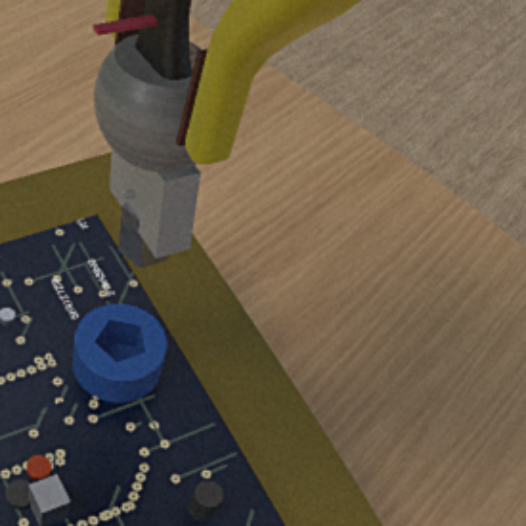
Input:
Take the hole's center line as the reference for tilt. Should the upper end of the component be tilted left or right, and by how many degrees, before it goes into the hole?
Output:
Right, 3.5 degrees
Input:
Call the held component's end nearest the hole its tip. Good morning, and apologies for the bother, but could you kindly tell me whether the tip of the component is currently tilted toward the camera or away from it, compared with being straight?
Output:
Toward
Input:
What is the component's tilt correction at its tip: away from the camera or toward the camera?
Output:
The tip needs 5.3° away from the camera.
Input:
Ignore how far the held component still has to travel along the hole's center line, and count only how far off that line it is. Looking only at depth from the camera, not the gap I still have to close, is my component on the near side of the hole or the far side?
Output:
It's on the far side.
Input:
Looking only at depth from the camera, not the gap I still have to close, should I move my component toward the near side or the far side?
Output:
Toward the near side.
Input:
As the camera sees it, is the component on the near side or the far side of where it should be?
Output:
the far side
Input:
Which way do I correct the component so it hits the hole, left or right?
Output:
left
